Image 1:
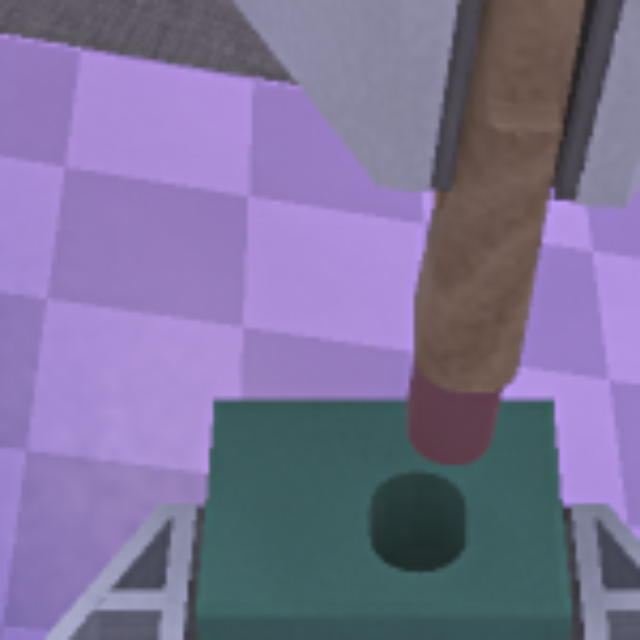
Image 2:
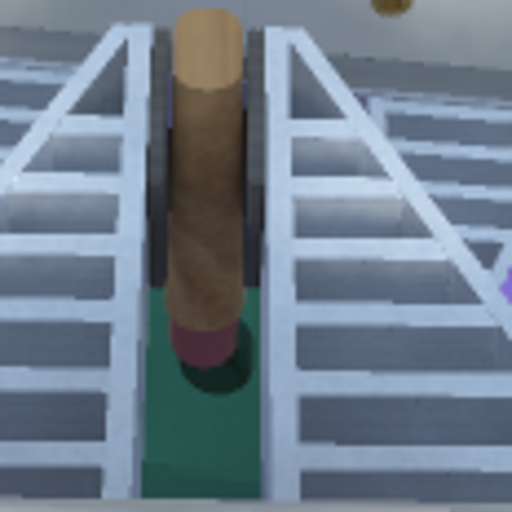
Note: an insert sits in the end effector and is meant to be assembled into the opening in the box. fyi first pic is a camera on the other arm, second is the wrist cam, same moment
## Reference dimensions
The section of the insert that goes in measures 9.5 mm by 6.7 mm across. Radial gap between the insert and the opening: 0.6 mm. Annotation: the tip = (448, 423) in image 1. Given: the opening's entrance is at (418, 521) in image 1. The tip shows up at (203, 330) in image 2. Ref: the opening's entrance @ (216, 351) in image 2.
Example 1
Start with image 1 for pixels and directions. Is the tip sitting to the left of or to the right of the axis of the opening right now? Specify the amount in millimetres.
right, 2.1 mm
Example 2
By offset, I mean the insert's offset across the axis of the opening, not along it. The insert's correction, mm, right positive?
-2.1 mm
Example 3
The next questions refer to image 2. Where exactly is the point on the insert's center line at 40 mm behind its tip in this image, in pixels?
(207, 66)
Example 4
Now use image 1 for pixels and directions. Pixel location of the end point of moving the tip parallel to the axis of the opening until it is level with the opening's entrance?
(445, 493)
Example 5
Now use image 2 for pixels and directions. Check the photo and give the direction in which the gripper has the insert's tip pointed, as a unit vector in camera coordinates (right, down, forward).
[-0.03, 0.61, 0.79]
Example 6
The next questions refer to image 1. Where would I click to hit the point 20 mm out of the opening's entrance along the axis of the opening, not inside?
(423, 339)
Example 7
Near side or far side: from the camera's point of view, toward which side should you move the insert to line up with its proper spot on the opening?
Near side
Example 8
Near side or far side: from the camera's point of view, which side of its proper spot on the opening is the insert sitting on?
Far side
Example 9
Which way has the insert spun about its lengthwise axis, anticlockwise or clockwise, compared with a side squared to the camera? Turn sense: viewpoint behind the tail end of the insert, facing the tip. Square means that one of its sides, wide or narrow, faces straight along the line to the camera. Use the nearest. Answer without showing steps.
anticlockwise
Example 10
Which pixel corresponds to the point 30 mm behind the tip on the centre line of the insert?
(511, 93)
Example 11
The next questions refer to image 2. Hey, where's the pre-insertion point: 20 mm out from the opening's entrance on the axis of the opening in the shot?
(240, 241)
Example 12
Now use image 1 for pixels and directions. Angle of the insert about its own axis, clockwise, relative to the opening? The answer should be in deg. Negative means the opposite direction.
0
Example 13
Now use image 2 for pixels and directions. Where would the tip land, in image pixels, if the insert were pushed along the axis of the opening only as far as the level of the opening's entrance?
(195, 373)
